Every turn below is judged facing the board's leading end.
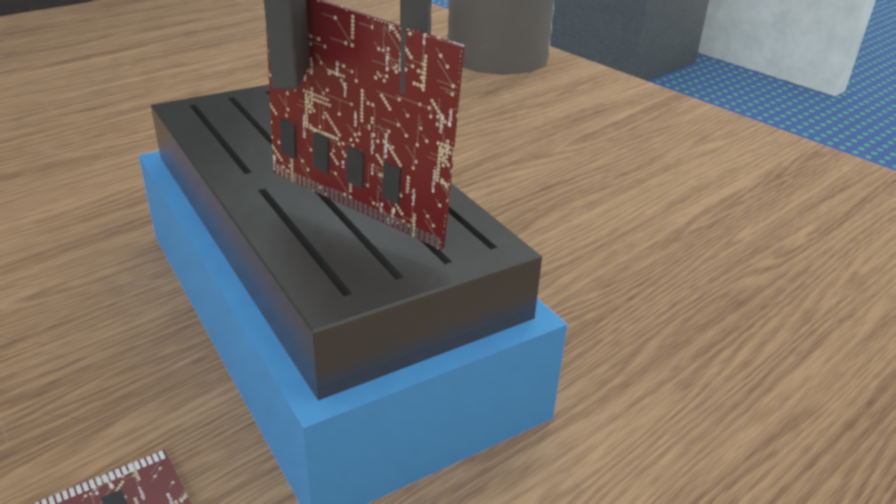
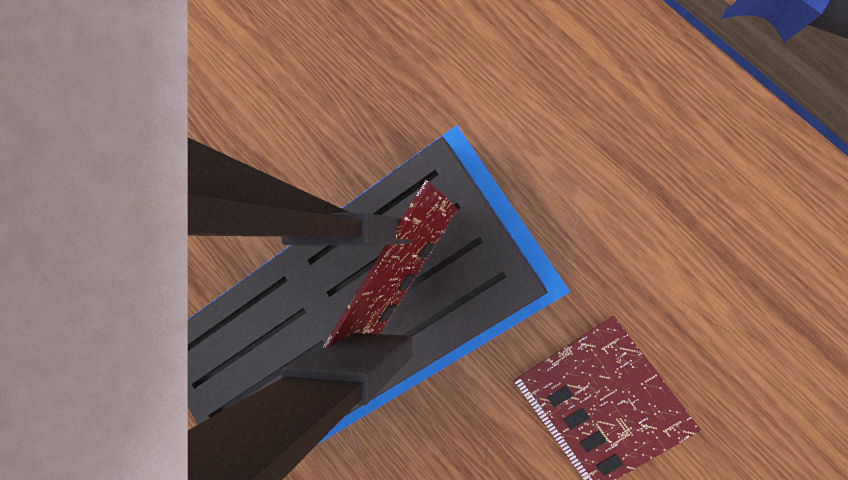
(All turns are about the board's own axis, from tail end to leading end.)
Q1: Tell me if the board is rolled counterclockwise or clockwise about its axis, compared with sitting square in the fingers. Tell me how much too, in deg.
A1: Counterclockwise, 32 degrees

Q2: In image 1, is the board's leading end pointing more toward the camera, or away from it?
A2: Away
